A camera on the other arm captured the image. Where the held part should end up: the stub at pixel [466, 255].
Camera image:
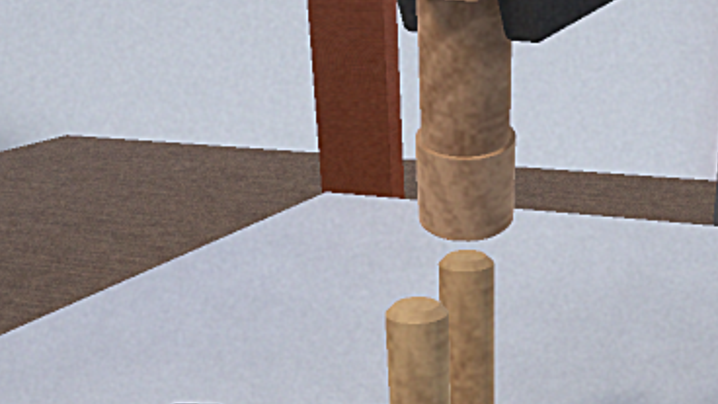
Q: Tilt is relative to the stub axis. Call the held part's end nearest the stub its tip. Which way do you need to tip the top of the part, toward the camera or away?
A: away
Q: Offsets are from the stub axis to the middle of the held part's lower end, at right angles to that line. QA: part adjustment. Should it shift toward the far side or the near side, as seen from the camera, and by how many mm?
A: Far side, 37 mm
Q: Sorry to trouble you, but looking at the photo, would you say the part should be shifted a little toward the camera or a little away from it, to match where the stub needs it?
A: away
